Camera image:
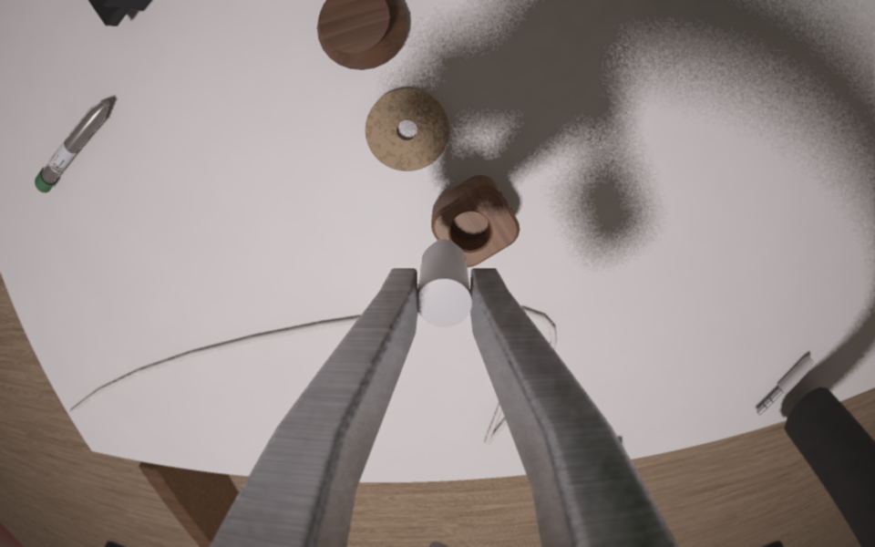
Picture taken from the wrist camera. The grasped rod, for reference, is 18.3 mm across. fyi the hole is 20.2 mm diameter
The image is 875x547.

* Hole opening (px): (470, 232)
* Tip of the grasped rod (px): (443, 252)
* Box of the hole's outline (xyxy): [449, 212, 491, 251]
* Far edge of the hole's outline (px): (472, 251)
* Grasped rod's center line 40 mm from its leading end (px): (444, 295)
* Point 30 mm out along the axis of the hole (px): (474, 255)
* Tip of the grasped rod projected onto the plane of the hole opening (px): (443, 232)
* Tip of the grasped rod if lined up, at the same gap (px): (474, 252)
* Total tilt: 0 degrees
